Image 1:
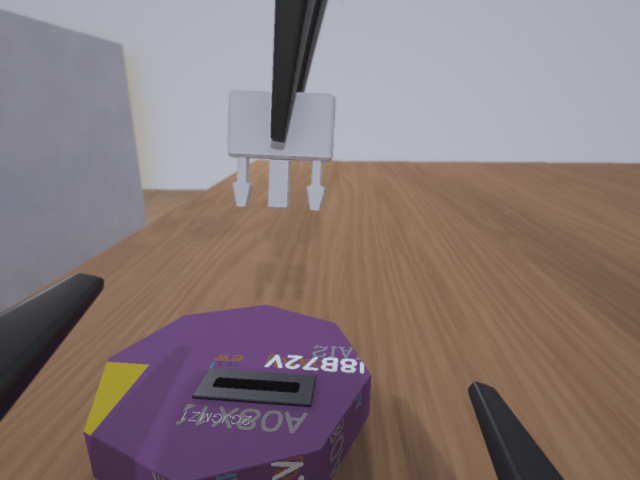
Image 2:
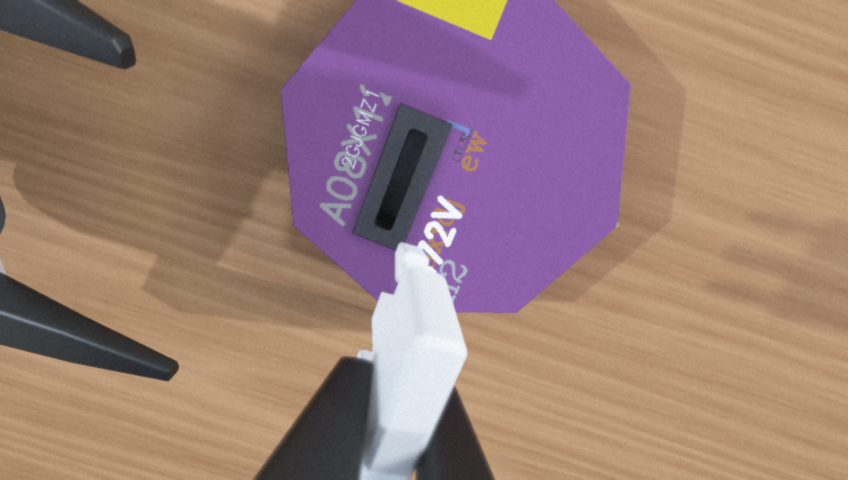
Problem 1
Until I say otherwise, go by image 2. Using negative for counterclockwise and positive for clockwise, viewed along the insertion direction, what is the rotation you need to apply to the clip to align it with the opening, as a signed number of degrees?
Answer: +2°
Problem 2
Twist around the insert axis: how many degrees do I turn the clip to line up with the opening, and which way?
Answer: 2°, clockwise
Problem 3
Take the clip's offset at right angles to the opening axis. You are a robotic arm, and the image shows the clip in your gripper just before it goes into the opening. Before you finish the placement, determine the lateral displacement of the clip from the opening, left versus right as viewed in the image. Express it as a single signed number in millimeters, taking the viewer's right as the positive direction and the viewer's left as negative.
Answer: +4.7 mm
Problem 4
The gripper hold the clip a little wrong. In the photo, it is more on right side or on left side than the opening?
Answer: Right side
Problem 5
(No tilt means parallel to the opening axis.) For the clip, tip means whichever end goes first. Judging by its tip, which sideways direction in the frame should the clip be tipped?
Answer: Right
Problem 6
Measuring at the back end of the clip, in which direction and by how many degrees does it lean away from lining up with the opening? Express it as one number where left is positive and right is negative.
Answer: -10°
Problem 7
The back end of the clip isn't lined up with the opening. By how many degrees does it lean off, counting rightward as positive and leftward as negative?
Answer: +10°
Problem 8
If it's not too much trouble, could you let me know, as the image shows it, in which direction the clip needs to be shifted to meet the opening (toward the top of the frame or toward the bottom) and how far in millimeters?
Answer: Toward the top of the frame, 12.1 mm
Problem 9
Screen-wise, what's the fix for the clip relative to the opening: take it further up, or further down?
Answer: Take it further up on the screen.
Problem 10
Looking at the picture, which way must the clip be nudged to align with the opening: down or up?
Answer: Up
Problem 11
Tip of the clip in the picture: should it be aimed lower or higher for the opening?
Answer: lower
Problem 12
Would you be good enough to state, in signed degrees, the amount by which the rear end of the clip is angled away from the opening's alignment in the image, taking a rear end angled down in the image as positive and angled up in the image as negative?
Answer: +6°
